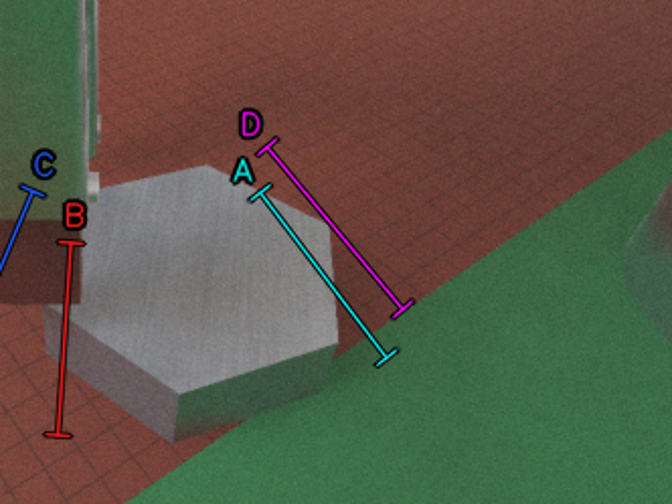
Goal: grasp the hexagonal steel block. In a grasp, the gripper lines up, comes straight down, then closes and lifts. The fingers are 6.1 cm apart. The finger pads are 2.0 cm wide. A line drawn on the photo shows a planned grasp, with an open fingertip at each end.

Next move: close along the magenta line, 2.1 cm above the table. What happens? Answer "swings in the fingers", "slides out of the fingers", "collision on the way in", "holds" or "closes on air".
closes on air
